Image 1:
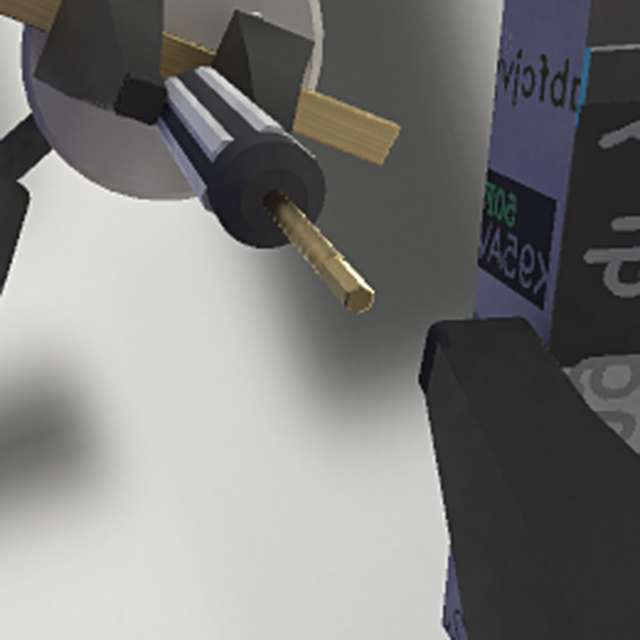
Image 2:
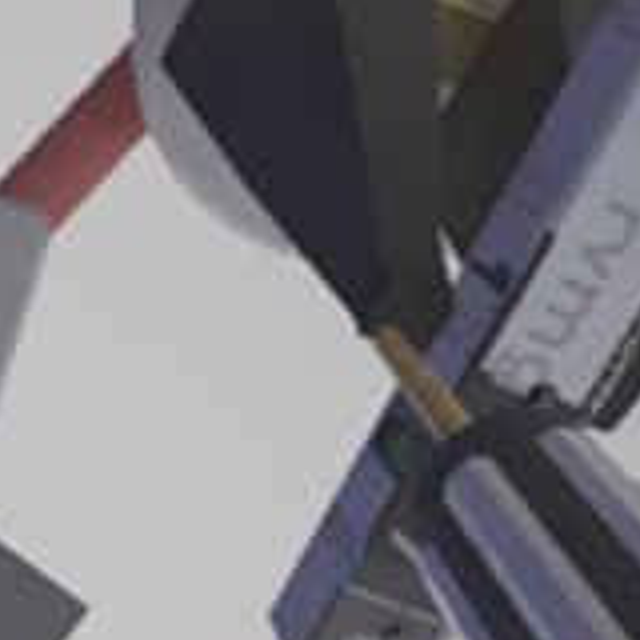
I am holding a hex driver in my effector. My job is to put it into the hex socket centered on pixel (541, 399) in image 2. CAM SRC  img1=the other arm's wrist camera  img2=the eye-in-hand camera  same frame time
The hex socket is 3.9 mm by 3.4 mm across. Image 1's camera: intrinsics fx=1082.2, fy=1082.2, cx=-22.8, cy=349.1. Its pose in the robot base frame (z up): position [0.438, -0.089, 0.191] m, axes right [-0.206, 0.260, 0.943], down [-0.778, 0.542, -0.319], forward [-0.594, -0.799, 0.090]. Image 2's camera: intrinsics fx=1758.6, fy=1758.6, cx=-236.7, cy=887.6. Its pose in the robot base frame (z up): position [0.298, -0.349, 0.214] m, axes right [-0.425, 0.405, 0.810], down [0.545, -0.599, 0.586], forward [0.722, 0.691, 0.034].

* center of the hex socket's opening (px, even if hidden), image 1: [561, 297]
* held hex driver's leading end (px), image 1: [359, 300]
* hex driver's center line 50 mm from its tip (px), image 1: [259, 183]
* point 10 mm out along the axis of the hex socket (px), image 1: [516, 268]
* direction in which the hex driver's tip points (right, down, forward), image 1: [-0.04, 0.38, -0.93]
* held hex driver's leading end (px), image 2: [387, 341]
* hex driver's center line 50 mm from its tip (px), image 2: [532, 534]
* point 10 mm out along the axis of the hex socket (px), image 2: [572, 429]
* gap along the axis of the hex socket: 3 mm
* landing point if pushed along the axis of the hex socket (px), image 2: [381, 333]
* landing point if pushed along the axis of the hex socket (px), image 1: [367, 308]
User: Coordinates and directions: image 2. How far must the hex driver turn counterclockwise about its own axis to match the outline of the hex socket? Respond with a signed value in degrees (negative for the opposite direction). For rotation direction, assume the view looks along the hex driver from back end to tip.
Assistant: -6
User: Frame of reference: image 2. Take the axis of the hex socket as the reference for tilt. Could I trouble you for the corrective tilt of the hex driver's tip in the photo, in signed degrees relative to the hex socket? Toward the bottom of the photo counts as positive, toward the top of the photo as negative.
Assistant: +2°
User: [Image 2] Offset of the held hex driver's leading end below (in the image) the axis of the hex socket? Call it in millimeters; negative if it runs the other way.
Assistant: -6
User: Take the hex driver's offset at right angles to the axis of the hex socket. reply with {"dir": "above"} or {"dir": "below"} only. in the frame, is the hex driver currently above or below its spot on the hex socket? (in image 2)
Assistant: {"dir": "above"}
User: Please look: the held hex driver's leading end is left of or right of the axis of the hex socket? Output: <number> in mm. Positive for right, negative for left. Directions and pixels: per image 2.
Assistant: -17
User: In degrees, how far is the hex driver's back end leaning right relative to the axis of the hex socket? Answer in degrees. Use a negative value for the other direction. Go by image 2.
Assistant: 0
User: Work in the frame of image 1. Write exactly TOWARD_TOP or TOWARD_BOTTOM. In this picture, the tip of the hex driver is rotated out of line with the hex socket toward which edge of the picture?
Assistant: TOWARD_BOTTOM
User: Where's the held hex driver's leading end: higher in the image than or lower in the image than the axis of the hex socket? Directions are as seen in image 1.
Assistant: lower
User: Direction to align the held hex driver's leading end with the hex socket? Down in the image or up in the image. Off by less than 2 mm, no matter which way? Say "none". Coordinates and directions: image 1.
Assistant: none
